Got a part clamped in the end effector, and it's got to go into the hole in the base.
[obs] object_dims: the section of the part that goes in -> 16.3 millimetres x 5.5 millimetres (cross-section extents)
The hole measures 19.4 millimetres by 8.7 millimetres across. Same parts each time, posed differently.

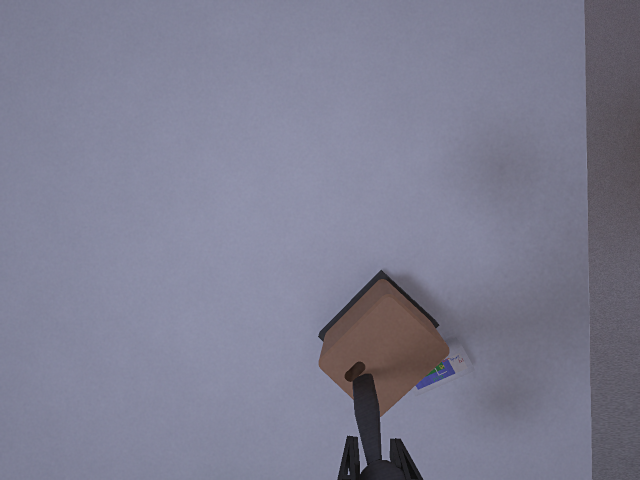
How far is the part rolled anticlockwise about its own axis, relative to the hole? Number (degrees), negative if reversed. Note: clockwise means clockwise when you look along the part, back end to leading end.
-20.5

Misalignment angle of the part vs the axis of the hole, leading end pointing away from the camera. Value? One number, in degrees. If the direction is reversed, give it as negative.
3.1

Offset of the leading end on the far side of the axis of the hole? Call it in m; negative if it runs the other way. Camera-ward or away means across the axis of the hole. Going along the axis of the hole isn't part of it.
0.0020

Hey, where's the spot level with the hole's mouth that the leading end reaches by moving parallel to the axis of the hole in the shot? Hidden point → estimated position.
(362, 374)

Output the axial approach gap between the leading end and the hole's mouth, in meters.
0.0037

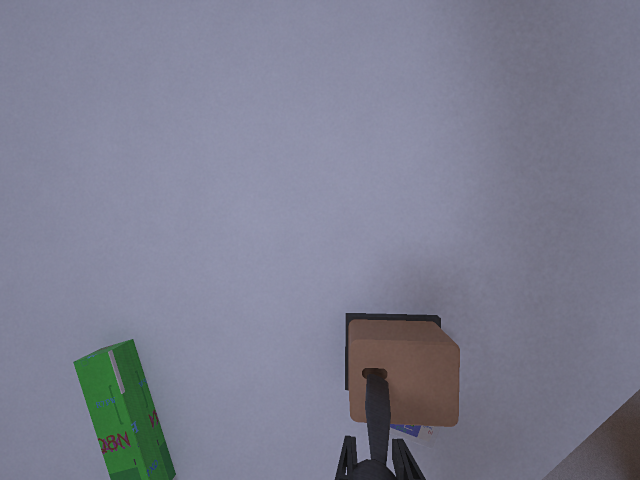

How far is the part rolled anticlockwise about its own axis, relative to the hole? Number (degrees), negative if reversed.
-19.3

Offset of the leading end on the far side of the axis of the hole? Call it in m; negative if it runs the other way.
0.0019

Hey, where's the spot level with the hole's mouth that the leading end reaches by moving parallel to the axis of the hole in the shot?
(376, 375)

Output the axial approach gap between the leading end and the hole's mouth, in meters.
0.0035

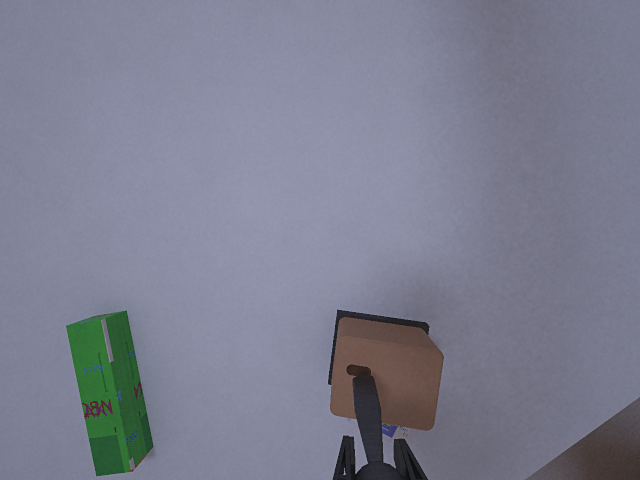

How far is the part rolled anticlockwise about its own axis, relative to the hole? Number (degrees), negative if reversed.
14.8

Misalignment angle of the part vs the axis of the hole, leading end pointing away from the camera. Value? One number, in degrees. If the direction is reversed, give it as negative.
0.0

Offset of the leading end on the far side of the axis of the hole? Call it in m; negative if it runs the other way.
0.0010

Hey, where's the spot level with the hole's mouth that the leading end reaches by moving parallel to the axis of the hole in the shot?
(362, 371)

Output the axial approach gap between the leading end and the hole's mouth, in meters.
0.0082

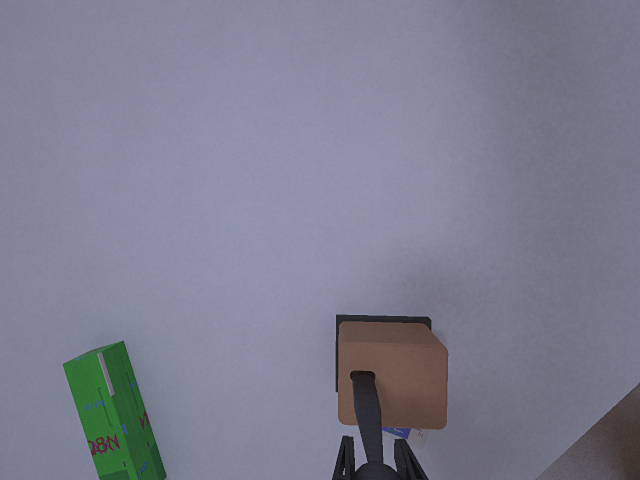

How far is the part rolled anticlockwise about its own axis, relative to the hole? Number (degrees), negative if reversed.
0.0

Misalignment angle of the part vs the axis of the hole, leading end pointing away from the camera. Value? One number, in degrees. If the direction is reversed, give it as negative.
0.0

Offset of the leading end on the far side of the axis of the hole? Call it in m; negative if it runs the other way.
0.0000

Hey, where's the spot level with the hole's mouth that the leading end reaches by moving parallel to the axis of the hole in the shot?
(362, 376)

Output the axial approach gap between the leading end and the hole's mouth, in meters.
0.0013
